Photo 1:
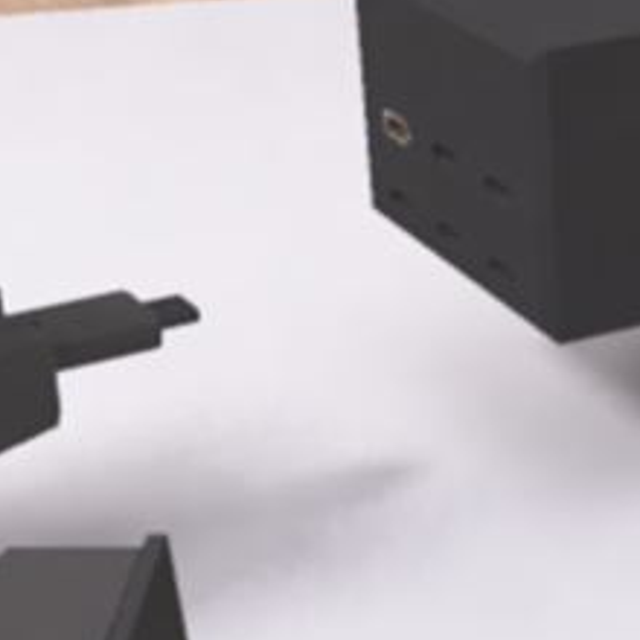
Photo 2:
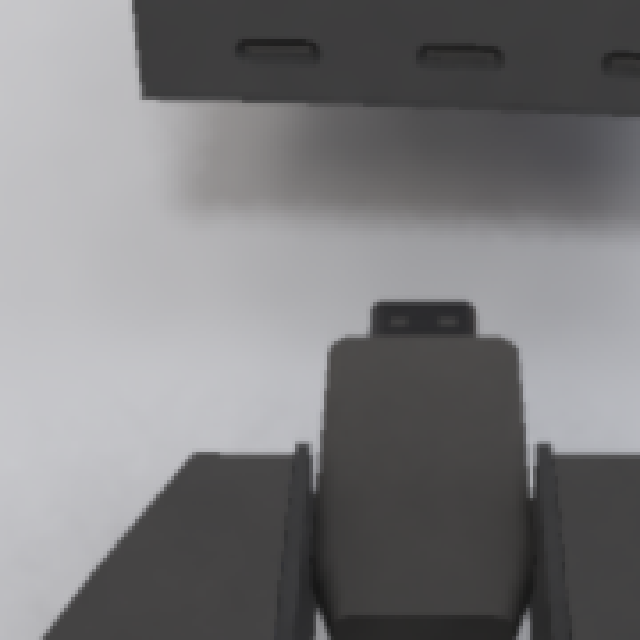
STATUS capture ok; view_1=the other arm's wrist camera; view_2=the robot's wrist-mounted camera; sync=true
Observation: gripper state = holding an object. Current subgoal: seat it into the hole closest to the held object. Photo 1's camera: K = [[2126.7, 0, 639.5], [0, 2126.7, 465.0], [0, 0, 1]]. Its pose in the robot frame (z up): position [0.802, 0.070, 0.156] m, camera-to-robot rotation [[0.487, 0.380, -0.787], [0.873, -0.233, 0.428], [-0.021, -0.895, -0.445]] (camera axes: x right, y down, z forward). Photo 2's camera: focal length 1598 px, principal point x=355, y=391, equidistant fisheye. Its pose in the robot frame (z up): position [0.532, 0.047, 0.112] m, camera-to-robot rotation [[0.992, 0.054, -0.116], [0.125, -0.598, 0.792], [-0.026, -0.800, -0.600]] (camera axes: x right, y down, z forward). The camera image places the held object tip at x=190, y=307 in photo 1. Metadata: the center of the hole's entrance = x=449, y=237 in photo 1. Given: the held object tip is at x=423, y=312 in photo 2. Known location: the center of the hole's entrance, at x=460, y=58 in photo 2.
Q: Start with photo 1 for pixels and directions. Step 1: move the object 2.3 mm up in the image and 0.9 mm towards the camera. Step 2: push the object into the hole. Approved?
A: No. Swing the object's tail end 5 degrees away from the camera, pivoting on its tip. Then make that move, and guide it straight in.

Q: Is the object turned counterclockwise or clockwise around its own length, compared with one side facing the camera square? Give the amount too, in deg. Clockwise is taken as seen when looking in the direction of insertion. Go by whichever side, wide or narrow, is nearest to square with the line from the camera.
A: 22 degrees clockwise
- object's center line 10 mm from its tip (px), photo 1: x=123, y=322
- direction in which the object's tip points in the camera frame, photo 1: [0.83, -0.25, 0.51]
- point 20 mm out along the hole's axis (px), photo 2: x=444, y=154
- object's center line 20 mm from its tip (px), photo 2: x=423, y=474
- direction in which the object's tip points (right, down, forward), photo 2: [0.03, -0.58, 0.81]
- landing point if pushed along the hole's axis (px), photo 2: x=460, y=81
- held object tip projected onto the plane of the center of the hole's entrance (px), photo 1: x=450, y=252

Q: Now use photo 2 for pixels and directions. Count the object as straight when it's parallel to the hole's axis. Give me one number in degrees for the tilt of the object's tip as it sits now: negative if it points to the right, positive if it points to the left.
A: +5°

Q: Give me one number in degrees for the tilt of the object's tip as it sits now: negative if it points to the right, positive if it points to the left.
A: +5°

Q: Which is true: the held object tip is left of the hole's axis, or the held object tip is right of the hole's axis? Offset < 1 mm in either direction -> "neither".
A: neither

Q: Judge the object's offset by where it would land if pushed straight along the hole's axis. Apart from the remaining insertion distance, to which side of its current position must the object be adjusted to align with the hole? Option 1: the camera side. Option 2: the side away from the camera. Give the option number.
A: 1

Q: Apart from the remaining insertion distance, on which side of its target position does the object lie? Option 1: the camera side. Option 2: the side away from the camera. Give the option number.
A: 2
